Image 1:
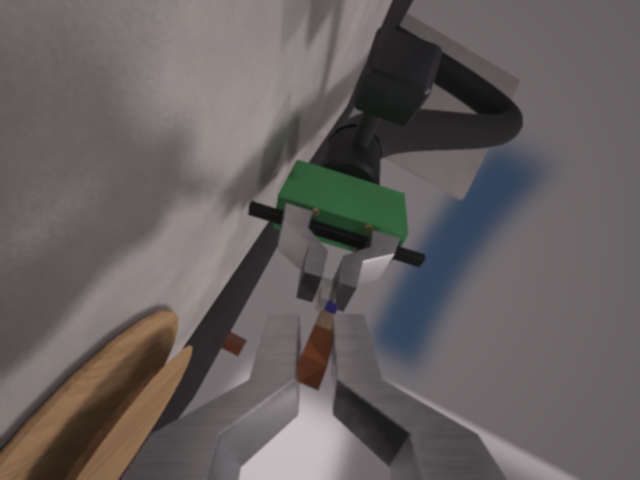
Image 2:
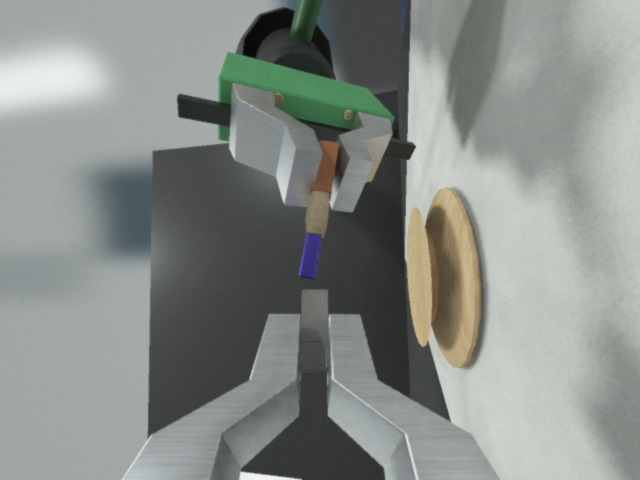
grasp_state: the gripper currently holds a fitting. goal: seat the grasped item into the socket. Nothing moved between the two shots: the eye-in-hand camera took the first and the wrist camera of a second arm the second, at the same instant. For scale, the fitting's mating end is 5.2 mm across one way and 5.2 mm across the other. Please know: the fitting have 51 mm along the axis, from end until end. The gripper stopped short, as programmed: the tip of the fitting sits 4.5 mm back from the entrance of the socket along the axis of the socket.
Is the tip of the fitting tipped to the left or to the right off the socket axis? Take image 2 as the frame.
left
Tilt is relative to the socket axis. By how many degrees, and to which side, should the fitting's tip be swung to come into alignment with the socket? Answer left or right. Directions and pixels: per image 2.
8 degrees, right
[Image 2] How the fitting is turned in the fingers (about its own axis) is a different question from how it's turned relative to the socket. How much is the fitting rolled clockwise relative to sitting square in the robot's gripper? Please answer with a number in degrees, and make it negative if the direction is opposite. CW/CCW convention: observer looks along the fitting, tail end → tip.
18
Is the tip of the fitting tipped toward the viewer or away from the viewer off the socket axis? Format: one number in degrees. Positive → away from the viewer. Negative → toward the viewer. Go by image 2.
5
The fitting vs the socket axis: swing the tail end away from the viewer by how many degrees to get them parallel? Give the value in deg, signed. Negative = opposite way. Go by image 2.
5
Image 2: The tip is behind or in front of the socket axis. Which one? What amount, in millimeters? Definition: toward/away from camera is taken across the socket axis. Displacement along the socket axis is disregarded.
in front, 1 mm
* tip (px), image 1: [331, 308]
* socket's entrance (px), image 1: [324, 304]
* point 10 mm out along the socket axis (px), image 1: [324, 315]
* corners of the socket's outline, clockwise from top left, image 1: [320, 297], [332, 301], [328, 311], [317, 308]
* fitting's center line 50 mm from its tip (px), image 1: [310, 370]
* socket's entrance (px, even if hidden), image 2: [314, 291]
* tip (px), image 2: [307, 277]
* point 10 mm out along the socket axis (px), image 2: [315, 263]
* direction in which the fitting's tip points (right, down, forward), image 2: [-0.15, 0.95, -0.27]
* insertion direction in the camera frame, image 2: [0.00, 0.93, -0.36]
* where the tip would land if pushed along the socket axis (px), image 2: [307, 290]
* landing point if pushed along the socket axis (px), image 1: [331, 303]
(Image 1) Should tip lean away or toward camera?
toward
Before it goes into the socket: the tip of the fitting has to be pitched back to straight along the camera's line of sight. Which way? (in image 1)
Toward the lens
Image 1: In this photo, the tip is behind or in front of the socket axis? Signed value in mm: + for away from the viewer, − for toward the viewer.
-1
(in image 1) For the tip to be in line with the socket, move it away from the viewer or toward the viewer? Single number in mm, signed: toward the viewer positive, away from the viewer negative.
-1
